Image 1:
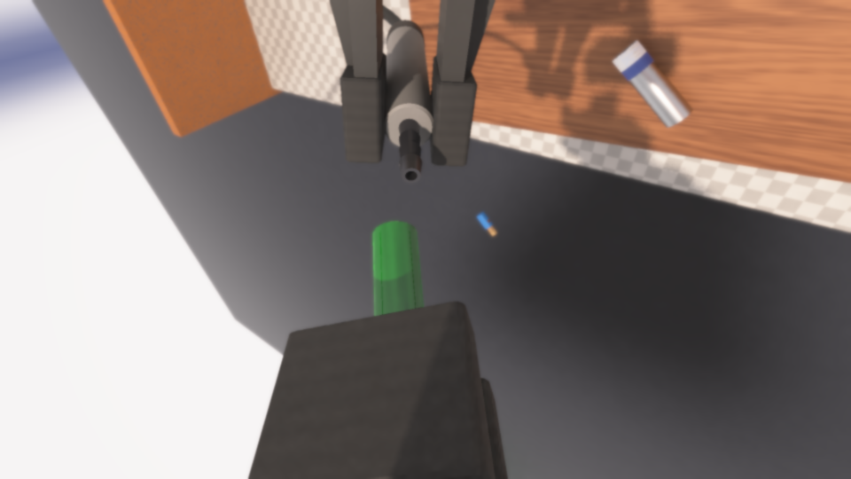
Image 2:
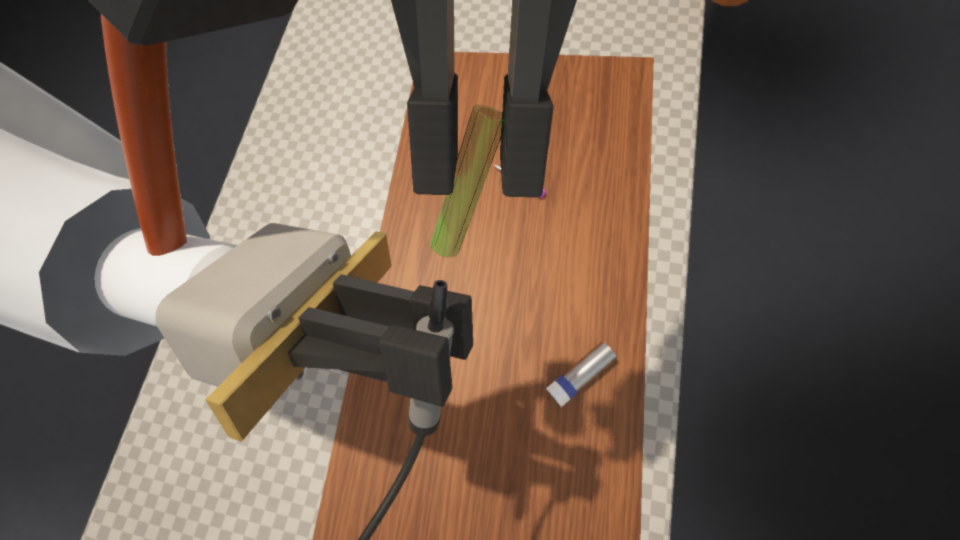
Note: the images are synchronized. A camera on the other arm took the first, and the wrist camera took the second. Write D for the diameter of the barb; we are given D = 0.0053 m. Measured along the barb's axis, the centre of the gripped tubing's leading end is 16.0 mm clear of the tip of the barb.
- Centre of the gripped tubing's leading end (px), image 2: [444, 248]
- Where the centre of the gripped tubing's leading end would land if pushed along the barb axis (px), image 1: [395, 179]
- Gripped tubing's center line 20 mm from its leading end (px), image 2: [465, 187]
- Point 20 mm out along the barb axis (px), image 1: [414, 245]
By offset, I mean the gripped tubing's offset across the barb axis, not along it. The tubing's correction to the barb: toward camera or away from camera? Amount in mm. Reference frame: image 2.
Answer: Away from camera, 3.7 mm.
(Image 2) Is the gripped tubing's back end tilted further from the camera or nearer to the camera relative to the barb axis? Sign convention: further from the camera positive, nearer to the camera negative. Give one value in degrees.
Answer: 0
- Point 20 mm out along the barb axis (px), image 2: [447, 229]
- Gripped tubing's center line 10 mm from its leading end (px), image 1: [397, 280]
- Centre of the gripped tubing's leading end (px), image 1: [394, 232]
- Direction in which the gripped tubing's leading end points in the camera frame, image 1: [-0.08, -0.84, 0.54]
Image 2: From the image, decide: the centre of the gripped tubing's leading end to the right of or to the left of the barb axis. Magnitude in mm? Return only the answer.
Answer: 0.1 mm left
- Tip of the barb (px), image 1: [411, 175]
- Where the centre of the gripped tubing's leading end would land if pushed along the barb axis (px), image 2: [439, 291]
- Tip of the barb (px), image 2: [440, 283]
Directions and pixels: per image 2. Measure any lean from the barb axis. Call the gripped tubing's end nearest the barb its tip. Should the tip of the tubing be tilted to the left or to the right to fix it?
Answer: The tip should be tilted to the right.
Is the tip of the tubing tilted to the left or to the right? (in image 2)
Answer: The tip is tilted to the left.
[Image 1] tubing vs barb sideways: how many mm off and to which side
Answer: 3.5 mm, left
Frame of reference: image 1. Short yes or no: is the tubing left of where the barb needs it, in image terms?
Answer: Yes
